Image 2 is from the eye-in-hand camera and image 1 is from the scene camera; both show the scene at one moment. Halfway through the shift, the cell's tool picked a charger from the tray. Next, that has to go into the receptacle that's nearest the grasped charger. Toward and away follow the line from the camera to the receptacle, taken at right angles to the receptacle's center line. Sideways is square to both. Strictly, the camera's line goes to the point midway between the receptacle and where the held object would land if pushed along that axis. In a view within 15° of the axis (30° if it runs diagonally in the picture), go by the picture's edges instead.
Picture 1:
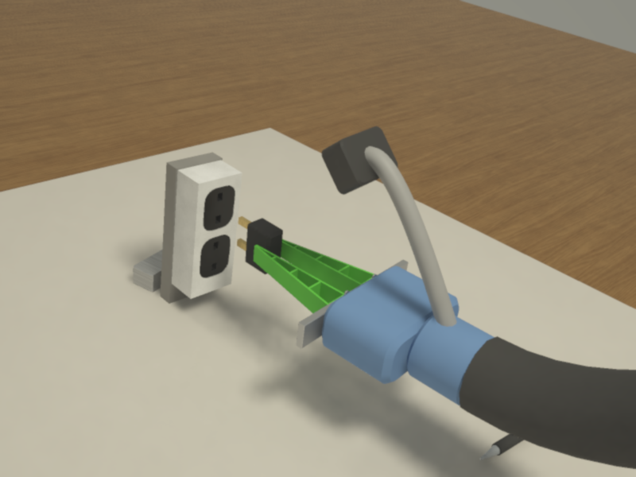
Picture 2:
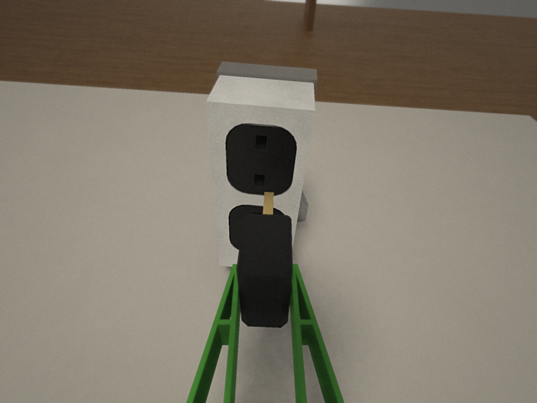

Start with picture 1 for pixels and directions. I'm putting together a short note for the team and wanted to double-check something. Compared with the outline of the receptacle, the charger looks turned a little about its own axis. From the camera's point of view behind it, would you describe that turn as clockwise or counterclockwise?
Counterclockwise
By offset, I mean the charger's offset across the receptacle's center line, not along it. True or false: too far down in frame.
True
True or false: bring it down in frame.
False
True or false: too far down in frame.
True
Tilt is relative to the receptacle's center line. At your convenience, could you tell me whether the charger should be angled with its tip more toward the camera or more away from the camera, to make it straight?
Away
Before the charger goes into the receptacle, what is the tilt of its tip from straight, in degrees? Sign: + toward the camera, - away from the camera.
+2°
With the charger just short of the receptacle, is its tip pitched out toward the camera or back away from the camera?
Out toward the camera
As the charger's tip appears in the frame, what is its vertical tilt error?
Tip tilted down
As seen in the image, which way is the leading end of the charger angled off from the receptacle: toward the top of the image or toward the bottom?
bottom
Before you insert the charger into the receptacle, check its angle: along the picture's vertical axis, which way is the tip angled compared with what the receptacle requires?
Down
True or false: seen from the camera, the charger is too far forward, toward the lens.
False
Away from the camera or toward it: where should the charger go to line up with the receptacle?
Toward it
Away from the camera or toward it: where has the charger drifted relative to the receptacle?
Away from it
